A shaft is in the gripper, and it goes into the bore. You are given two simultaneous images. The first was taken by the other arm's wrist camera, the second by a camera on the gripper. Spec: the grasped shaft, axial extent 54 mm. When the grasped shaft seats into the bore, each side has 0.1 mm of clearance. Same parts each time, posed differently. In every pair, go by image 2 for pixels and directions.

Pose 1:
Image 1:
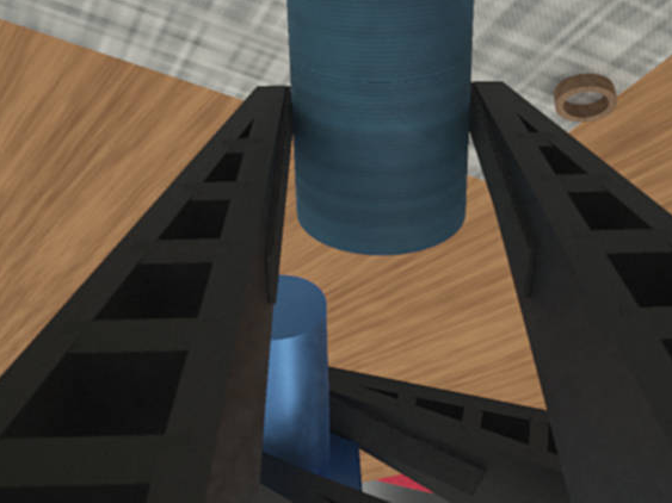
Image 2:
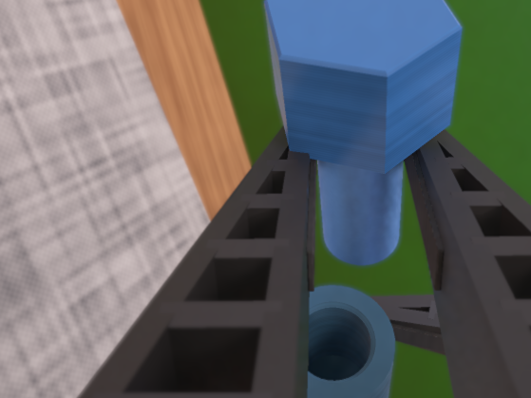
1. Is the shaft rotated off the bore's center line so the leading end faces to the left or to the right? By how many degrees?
Right, 2°
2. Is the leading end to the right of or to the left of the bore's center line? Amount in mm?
Right, 5 mm
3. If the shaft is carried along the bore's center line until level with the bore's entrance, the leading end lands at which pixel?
x=359, y=274

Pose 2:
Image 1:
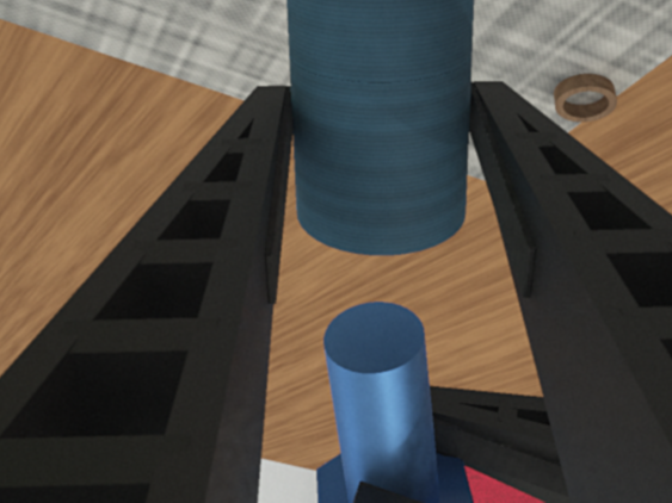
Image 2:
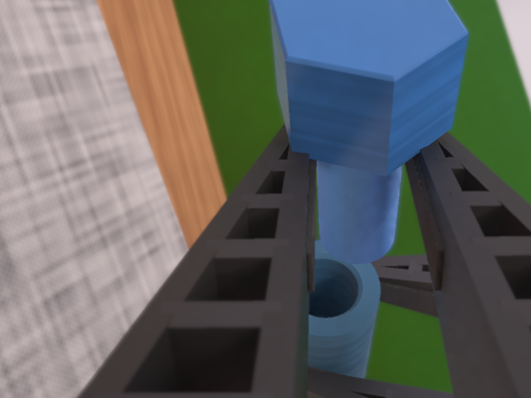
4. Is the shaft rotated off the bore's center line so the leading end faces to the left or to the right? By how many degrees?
Right, 3°
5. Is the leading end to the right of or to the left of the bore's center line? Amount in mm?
Right, 6 mm
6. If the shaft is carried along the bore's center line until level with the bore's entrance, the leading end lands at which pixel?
x=349, y=285

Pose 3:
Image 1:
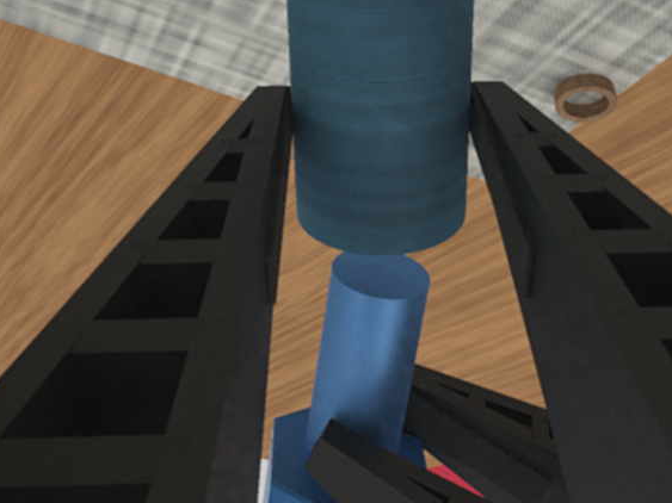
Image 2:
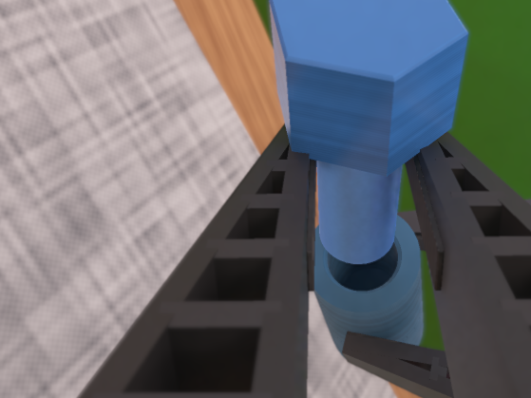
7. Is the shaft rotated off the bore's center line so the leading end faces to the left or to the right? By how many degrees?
Left, 8°
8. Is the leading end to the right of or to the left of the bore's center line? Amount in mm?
0 mm
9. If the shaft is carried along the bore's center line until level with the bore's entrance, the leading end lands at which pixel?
x=362, y=255

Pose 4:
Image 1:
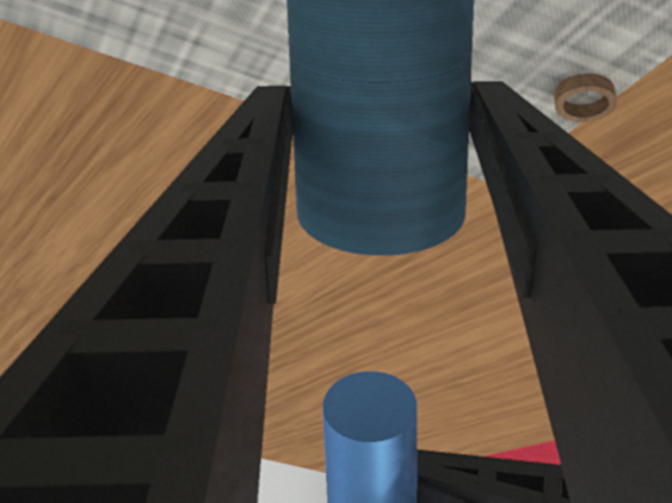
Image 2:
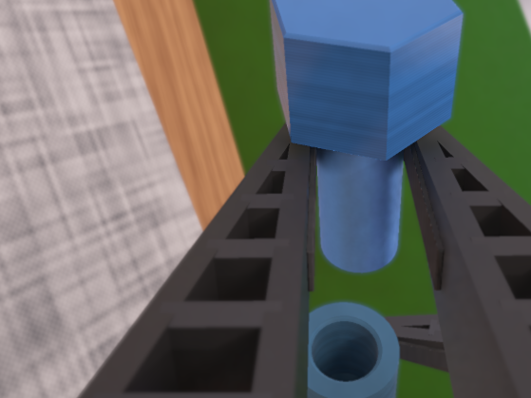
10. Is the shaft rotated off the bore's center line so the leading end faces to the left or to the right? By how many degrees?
Right, 1°
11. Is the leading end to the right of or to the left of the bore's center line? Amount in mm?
Right, 3 mm
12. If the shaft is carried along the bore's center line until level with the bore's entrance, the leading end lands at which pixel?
x=356, y=342
